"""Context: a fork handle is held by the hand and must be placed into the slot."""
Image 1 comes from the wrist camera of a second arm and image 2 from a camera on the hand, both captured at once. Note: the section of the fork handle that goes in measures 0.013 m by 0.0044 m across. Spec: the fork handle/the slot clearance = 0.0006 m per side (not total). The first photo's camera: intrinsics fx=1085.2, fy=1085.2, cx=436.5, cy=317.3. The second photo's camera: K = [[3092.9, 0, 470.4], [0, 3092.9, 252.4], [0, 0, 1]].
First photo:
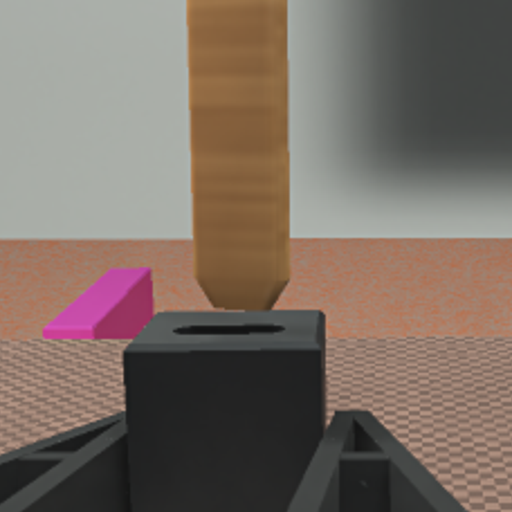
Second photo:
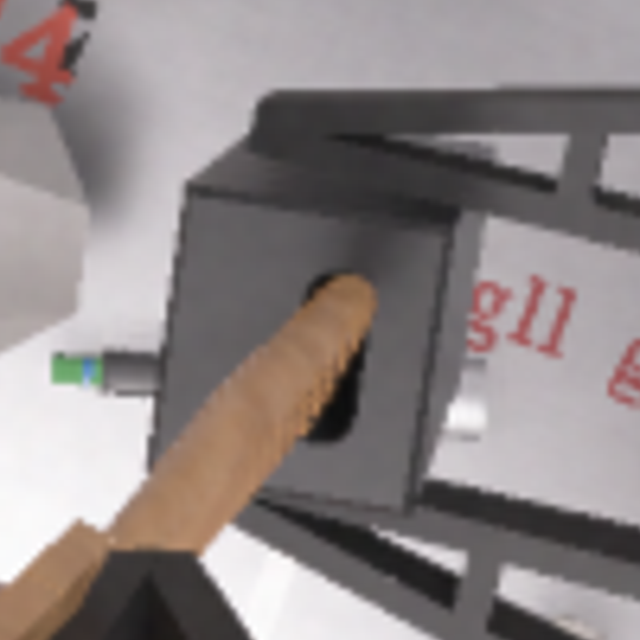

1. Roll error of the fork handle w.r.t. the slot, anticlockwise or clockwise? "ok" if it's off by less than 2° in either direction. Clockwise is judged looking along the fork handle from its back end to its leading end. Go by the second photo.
clockwise

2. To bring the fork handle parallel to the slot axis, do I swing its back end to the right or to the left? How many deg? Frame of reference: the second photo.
2° right

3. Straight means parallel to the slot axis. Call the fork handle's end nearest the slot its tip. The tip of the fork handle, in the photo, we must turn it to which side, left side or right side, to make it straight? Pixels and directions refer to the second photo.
left

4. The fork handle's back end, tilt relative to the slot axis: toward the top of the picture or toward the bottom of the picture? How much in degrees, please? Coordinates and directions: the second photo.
1° up

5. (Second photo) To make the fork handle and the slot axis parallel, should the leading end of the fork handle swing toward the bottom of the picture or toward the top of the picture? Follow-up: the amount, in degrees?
1° up

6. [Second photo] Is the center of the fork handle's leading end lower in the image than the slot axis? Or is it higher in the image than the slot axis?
higher

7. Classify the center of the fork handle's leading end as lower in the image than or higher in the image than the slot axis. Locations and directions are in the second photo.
higher

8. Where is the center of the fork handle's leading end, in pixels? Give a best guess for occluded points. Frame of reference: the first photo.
(242, 308)

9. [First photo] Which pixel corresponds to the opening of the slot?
(229, 329)

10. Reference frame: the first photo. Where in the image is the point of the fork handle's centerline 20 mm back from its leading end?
(239, 150)

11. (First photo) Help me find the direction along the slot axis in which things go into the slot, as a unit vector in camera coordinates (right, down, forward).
[0.00, 0.98, 0.20]

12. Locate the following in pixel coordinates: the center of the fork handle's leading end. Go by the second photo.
(329, 343)

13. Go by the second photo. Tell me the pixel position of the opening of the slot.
(329, 358)

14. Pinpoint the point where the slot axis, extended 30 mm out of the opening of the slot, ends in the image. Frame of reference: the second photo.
(282, 435)

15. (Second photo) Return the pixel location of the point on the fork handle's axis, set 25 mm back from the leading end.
(277, 399)

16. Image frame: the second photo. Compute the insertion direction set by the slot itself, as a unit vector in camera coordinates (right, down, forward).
[0.06, -0.14, 0.99]

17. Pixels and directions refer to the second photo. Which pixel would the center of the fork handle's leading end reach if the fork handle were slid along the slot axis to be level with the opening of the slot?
(333, 337)

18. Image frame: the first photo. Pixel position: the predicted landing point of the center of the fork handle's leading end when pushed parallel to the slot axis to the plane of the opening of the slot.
(243, 329)

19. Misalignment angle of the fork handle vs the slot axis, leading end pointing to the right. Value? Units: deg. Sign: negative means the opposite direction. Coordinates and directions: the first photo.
-1
